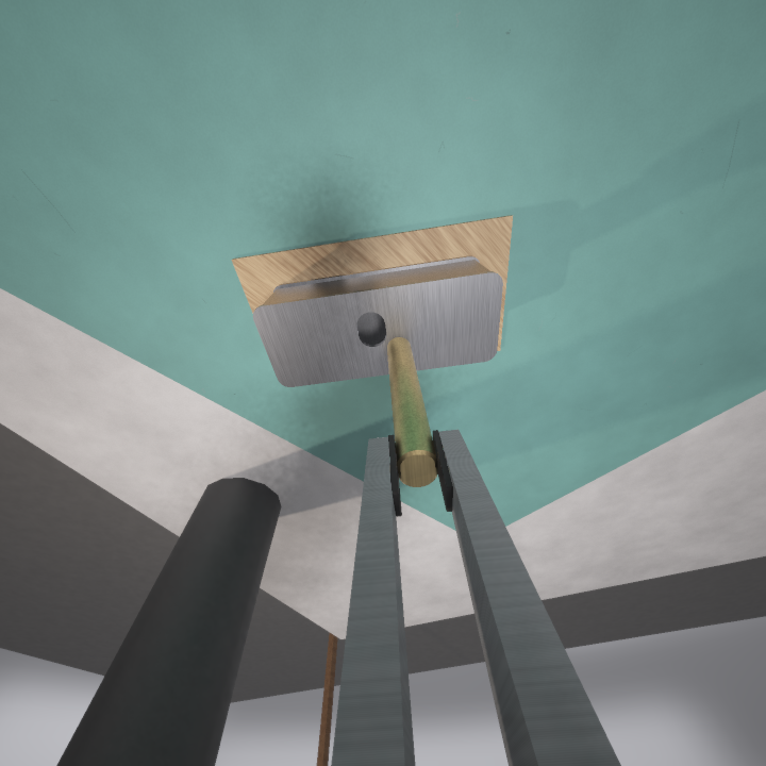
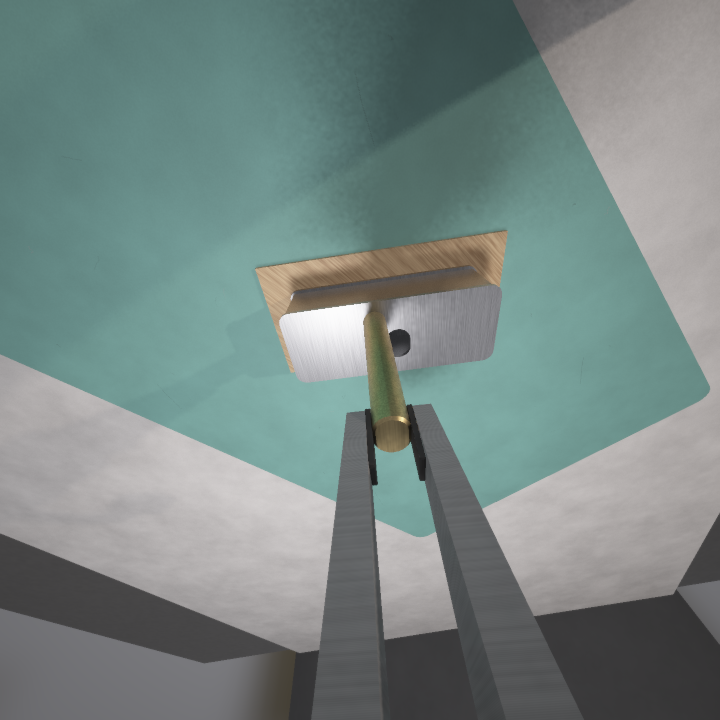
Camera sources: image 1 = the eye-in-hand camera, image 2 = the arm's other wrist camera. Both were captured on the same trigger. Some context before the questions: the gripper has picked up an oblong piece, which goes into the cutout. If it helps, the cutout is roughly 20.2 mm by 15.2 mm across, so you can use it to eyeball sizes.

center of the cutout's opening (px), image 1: (371, 330)
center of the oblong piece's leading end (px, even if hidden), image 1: (399, 351)
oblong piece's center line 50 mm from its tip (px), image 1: (407, 406)
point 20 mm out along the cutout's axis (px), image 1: (371, 347)
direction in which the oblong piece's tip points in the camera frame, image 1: [-0.03, -0.56, 0.83]
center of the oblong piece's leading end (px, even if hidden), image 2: (374, 325)
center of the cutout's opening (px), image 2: (398, 343)
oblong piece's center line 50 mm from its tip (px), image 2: (382, 376)
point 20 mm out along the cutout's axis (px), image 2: (403, 361)
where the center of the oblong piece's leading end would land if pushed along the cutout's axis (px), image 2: (374, 325)
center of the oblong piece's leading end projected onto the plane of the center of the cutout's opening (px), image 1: (399, 351)
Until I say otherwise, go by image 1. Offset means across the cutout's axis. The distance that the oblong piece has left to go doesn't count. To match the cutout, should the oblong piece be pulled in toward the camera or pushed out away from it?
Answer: Pulled in
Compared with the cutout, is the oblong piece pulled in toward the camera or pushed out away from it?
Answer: Pushed out
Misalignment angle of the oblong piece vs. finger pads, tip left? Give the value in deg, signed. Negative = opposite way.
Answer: 0
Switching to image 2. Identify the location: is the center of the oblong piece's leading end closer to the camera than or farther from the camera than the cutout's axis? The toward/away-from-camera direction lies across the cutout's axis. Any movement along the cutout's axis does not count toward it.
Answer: closer
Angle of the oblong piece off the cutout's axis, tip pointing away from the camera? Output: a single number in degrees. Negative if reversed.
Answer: 0
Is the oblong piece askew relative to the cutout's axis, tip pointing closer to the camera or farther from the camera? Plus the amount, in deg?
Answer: 0 degrees
